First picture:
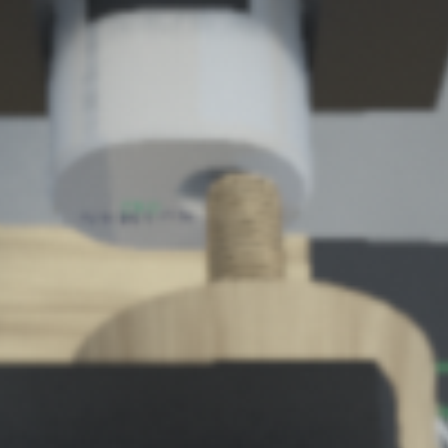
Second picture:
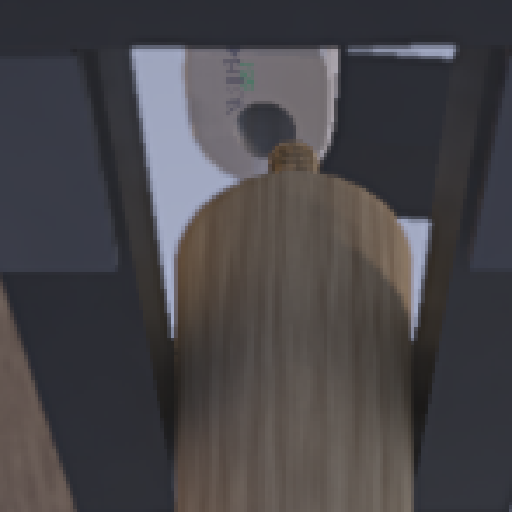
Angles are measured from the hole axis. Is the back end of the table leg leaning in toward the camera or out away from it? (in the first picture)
toward

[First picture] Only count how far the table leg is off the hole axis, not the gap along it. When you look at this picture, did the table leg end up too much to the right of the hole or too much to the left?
right

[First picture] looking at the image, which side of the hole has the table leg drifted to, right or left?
right

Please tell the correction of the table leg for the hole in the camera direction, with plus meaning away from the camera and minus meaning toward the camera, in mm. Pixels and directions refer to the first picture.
+3 mm

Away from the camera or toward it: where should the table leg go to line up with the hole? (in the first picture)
Away from it
